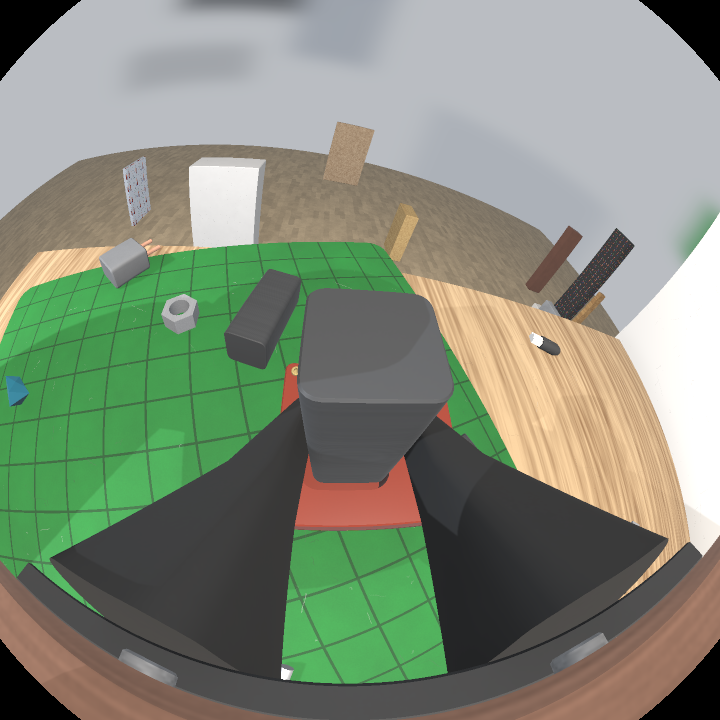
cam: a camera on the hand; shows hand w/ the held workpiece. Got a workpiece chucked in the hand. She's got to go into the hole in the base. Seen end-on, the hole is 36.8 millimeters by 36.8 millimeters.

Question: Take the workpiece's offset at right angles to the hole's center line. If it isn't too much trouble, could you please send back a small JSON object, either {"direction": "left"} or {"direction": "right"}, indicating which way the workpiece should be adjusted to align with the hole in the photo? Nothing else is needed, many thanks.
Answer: {"direction": "left"}
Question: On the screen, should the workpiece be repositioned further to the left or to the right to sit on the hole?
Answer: It should be repositioned further to the left.
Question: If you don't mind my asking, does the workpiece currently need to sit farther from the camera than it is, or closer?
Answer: farther
